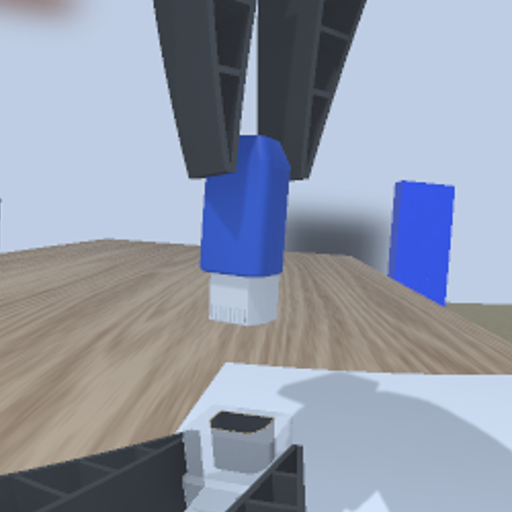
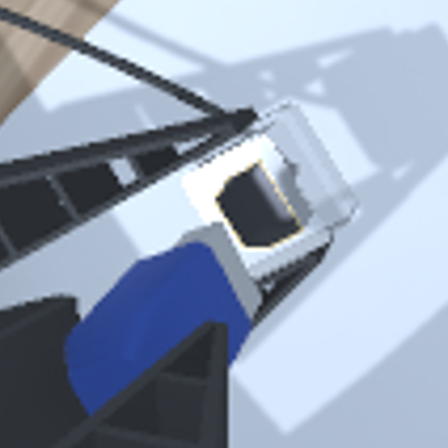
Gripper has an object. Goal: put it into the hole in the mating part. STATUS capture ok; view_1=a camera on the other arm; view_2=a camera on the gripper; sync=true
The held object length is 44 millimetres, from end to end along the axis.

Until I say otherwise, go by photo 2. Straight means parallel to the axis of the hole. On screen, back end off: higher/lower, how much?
Lower, 3°
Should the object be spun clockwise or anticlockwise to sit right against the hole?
anticlockwise
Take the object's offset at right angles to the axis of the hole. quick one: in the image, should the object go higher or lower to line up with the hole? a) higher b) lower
a
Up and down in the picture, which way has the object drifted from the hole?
Down
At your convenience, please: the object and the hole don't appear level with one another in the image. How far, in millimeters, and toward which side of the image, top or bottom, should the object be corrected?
Toward the top, 1.9 mm
